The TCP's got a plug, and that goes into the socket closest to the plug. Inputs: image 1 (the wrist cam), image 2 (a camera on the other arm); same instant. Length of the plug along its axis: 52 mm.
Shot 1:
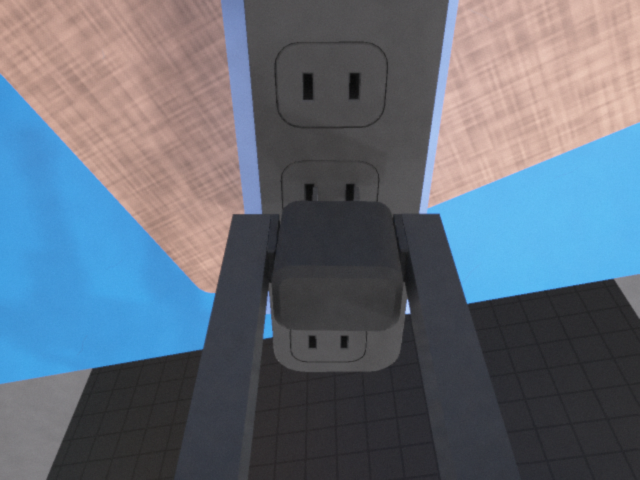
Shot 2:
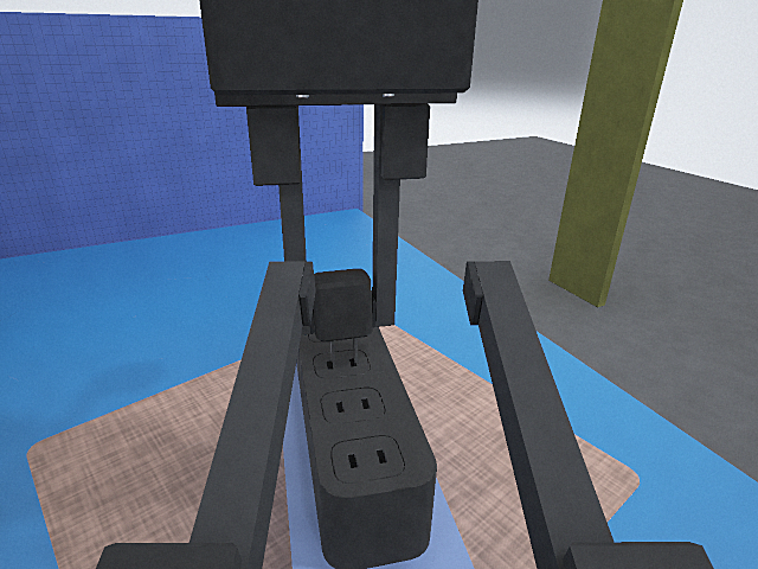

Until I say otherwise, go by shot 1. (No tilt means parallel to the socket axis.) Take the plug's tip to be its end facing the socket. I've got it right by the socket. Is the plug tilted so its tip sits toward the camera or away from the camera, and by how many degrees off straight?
Tip away from the camera, 4°
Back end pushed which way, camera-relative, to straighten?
Away from the camera.
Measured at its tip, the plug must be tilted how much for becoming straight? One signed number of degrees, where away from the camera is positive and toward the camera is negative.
-4°
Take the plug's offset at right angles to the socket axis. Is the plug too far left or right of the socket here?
right
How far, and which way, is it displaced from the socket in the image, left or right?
1.9 mm right
